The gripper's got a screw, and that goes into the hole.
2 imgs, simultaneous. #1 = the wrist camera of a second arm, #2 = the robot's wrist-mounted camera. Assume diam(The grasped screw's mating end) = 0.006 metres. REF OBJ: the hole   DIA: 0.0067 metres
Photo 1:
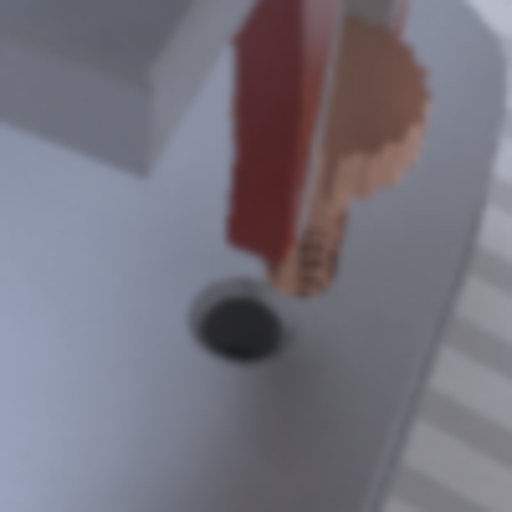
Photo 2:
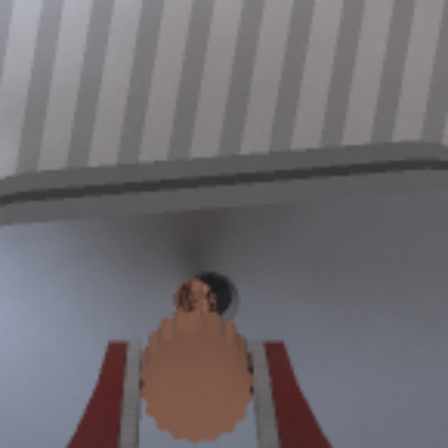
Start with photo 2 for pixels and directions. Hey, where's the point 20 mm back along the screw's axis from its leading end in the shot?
[196, 375]

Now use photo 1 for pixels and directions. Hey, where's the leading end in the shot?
[299, 270]

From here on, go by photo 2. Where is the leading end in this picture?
[194, 298]

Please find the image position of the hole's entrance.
[209, 300]

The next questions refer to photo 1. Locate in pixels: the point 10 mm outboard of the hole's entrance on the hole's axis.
[252, 242]

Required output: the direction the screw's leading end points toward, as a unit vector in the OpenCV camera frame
[-0.05, 0.64, 0.77]

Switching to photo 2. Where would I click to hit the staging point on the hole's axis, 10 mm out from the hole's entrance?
[211, 337]

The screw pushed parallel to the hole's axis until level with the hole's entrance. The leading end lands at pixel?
[193, 279]

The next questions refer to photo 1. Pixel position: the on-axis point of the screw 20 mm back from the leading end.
[329, 104]

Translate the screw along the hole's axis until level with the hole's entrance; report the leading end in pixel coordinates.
[293, 313]

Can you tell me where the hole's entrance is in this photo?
[243, 320]

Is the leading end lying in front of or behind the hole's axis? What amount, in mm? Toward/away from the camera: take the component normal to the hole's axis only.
Behind, 1.3 mm

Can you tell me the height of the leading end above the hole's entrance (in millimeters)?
5.6 mm
